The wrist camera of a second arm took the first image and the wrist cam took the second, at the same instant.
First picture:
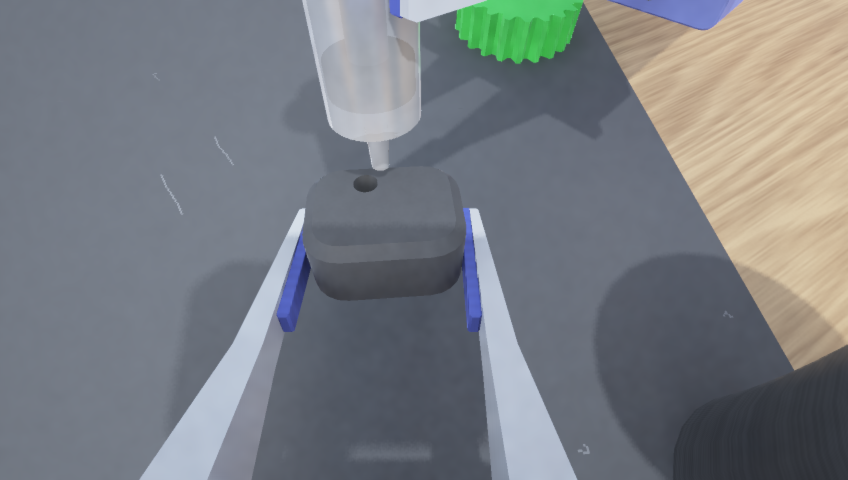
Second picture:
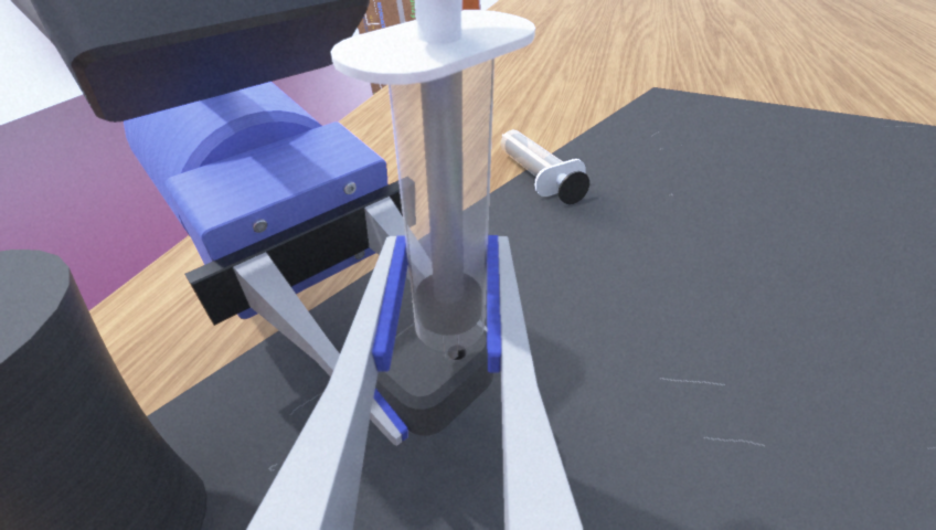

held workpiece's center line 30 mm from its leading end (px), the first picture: [363, 14]
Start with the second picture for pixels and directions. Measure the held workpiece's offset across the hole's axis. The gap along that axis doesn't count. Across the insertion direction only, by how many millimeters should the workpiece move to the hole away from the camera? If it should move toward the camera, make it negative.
+3.4 mm
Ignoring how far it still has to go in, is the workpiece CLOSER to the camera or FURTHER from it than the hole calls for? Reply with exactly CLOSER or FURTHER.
CLOSER
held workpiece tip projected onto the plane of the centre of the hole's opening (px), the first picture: [381, 178]
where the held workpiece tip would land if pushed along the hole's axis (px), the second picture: [451, 362]
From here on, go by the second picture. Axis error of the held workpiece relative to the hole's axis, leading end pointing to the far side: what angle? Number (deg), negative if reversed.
0
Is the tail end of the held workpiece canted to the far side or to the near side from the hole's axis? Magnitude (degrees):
0°
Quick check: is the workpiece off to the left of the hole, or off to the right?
It's off to the left.
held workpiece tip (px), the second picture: [451, 354]
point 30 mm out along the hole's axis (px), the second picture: [451, 274]
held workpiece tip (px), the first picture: [380, 165]
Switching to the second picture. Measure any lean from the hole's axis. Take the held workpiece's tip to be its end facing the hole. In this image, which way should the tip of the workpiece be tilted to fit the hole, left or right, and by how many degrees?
Right, 2 degrees
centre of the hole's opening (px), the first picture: [365, 183]
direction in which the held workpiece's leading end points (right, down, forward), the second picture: [0.00, 0.74, 0.67]
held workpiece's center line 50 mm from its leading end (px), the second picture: [445, 198]
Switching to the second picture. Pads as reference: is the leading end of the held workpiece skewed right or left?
left
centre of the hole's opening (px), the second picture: [456, 352]
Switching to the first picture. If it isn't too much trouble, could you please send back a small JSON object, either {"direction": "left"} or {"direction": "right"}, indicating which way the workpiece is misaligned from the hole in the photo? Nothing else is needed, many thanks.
{"direction": "right"}
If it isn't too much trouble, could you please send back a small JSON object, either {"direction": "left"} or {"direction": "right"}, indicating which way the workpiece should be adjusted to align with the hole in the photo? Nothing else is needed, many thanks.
{"direction": "left"}
